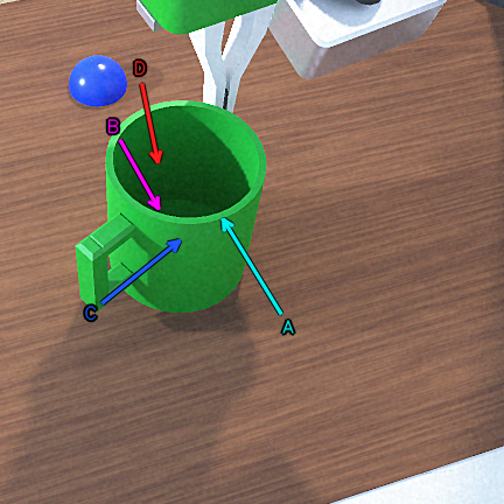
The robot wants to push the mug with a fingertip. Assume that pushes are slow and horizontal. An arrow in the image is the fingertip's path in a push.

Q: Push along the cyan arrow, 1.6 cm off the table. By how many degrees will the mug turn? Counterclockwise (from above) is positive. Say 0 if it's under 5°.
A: 33
